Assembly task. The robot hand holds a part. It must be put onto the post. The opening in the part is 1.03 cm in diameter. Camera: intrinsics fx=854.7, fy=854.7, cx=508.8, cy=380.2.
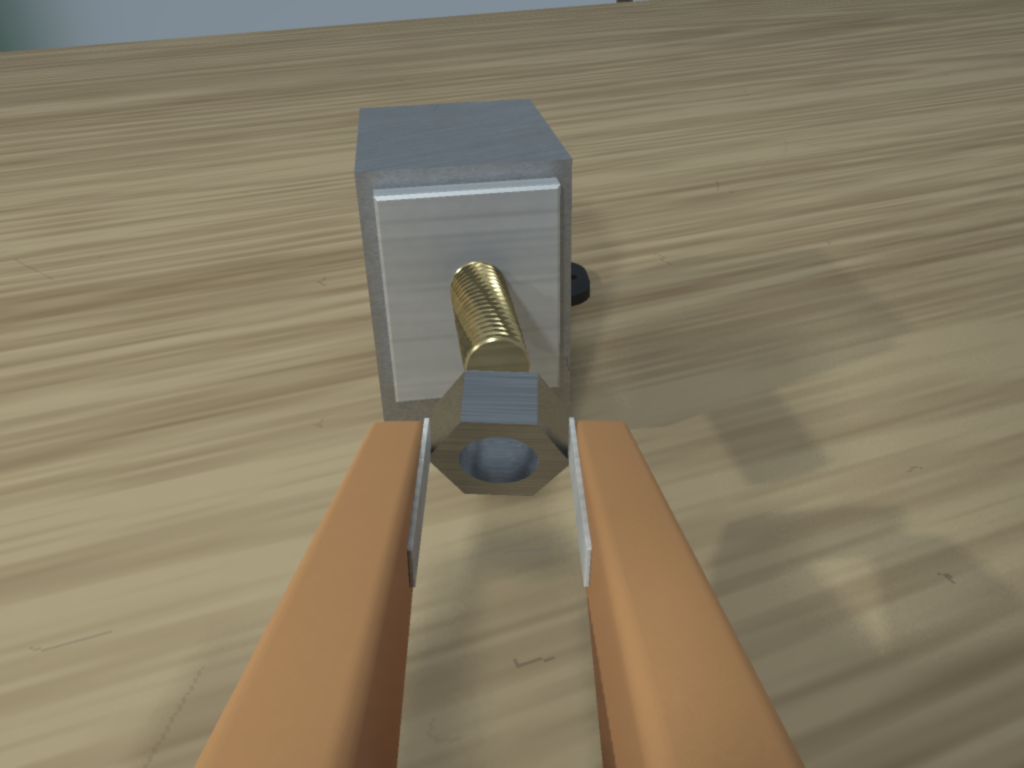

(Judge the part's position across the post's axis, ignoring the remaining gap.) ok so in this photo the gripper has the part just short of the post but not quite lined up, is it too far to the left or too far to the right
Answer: too far to the left
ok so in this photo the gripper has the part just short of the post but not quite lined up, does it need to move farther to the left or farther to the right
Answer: farther to the right
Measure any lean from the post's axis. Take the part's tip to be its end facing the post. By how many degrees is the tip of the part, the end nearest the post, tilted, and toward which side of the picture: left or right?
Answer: 12.6° to the right
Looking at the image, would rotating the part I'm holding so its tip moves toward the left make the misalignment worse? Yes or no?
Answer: No
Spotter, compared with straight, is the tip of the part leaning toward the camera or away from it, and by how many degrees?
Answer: Toward the camera, 18.0°
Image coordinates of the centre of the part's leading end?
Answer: (501, 408)
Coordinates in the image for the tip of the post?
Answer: (497, 367)
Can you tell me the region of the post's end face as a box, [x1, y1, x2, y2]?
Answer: [465, 338, 529, 396]
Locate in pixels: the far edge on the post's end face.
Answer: (504, 395)
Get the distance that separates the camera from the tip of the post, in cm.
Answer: 12.5 cm
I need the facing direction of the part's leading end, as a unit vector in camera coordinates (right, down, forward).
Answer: [0.03, -0.76, 0.64]
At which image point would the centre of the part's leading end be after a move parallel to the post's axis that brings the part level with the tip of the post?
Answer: (491, 368)
